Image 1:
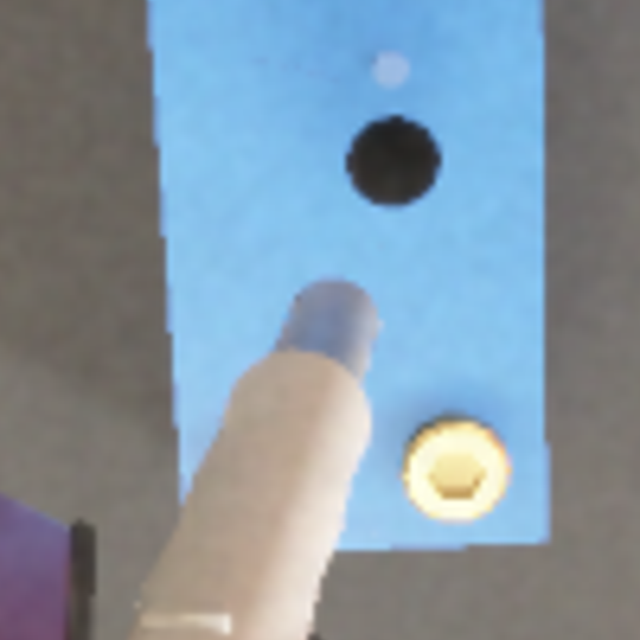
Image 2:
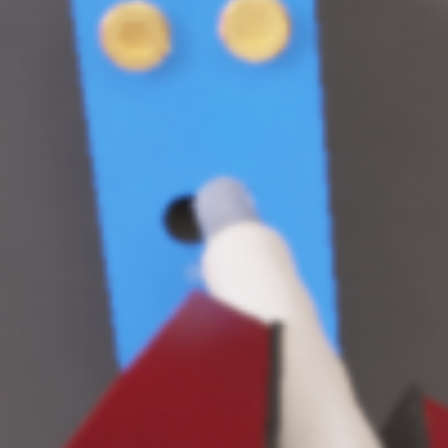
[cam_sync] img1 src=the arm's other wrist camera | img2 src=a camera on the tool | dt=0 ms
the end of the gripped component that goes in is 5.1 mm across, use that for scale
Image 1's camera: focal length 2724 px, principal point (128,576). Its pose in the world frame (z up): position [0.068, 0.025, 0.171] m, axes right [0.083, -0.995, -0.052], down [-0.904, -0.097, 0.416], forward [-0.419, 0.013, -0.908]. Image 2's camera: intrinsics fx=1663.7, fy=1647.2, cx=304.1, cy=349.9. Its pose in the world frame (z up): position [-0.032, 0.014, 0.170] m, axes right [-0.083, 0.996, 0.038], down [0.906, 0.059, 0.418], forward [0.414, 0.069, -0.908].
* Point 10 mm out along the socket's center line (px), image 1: (400,213)
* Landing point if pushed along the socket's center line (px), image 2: (224,164)

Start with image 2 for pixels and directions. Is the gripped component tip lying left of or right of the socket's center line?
Right

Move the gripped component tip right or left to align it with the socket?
Left
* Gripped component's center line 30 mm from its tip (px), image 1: (255,534)
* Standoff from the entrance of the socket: 11.3 mm
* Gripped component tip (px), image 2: (223,203)

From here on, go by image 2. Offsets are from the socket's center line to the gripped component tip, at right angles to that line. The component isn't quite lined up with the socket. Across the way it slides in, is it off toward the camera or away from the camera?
toward

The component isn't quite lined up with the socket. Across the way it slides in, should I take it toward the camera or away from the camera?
away
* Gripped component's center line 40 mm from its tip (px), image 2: (298,396)
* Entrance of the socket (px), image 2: (189,220)
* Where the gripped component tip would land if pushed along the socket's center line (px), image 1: (330,256)
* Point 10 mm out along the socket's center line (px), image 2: (187,257)
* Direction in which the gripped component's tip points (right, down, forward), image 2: [-0.17, -0.42, 0.89]
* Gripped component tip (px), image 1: (333,320)
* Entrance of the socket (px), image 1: (393,162)

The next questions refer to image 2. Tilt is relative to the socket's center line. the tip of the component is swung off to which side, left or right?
left

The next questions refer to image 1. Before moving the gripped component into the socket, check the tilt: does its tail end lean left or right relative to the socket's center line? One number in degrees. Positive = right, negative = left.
-8

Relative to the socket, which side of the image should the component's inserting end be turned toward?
Left
